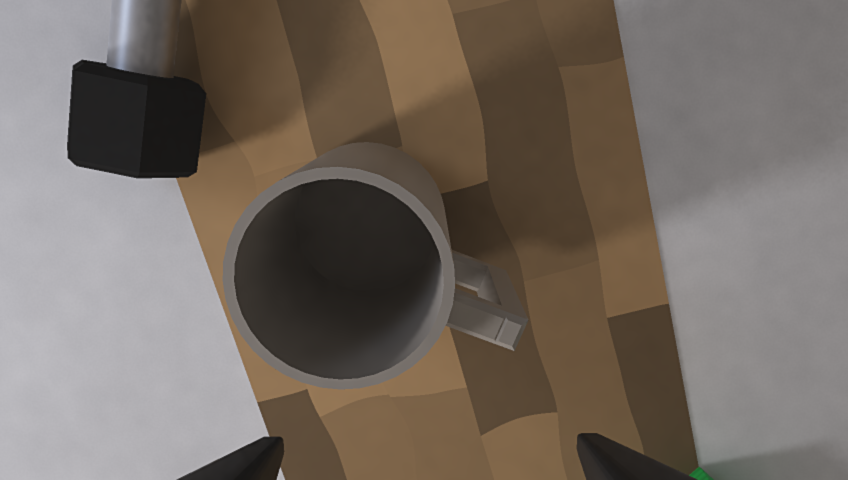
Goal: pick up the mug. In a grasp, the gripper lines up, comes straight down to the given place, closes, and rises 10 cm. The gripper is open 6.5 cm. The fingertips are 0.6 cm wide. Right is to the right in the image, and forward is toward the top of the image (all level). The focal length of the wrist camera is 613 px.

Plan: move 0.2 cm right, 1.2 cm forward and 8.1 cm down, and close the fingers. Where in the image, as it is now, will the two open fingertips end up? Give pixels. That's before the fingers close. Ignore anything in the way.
[341, 282] and [529, 280]

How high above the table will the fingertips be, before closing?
6.9 cm

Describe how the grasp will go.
It's held firmly, and lifts cleanly.
